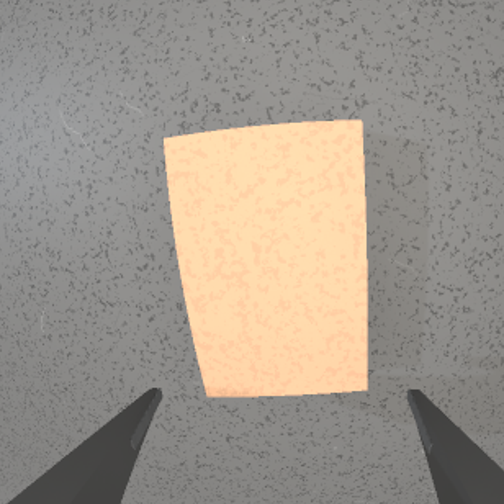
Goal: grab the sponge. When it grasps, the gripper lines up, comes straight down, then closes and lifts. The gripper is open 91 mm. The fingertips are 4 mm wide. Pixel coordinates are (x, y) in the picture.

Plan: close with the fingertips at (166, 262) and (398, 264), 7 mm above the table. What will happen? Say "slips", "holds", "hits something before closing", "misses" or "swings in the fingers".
holds
